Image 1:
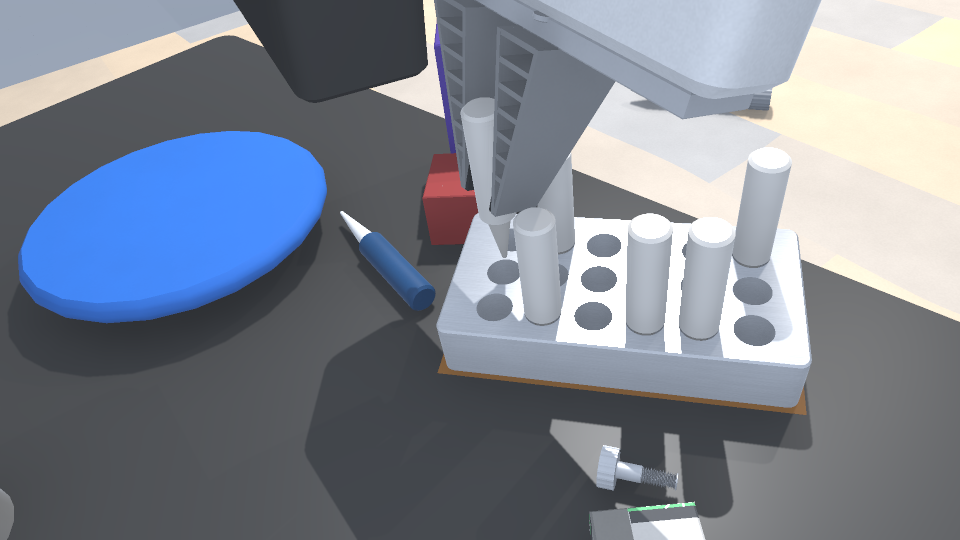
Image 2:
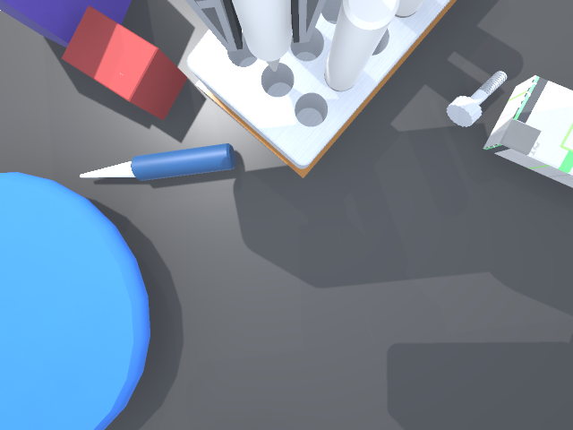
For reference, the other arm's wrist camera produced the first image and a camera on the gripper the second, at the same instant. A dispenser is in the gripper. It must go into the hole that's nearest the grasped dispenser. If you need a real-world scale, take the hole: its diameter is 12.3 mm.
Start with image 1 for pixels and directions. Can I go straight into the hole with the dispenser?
Yes. It's lined up and straight, so slide it straight in.
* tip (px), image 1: (504, 256)
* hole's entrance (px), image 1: (504, 271)
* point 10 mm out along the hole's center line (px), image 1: (501, 251)
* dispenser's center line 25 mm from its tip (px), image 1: (496, 201)
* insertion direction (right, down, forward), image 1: [0.12, 0.70, 0.71]
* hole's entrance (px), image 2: (277, 79)
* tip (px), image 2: (274, 69)
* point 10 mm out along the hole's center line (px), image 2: (275, 68)
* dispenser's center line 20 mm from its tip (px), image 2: (269, 38)
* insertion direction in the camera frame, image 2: [0.03, -0.10, 0.99]
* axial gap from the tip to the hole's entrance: 6.5 mm
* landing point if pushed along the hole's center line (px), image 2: (276, 76)
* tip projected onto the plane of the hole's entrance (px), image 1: (506, 269)
